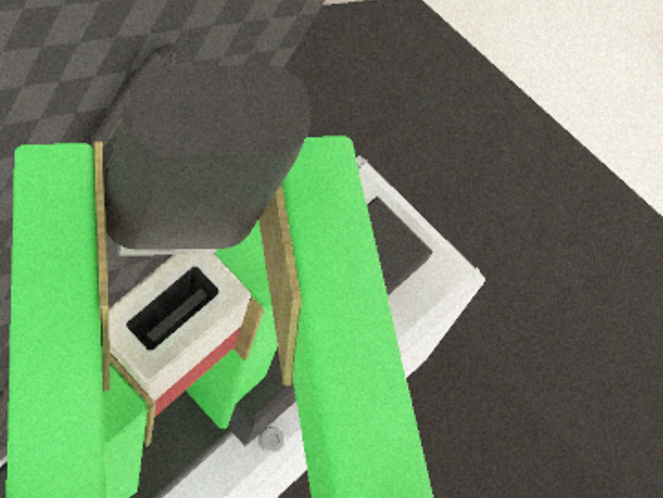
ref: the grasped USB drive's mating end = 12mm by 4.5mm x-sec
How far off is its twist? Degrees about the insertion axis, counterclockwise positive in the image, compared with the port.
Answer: -39
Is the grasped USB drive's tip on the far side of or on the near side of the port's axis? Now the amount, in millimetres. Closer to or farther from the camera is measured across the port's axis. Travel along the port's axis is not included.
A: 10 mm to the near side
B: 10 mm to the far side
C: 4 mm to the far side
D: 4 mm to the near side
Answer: C
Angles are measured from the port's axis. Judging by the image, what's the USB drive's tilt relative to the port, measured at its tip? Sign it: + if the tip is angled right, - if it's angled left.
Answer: -4°
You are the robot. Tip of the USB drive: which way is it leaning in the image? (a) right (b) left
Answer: b
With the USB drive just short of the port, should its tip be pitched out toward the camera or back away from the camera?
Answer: Out toward the camera
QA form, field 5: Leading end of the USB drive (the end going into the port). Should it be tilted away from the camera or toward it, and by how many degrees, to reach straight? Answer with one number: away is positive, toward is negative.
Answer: -5°
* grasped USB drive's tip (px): [166, 237]
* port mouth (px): [173, 308]
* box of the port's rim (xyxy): [124, 264, 221, 353]
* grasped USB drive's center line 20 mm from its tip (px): [185, 191]
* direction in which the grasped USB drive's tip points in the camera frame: [-0.08, 0.32, 0.94]
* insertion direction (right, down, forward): [-0.01, 0.41, 0.91]
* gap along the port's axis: 16 mm
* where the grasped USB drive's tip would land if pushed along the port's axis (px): [161, 278]
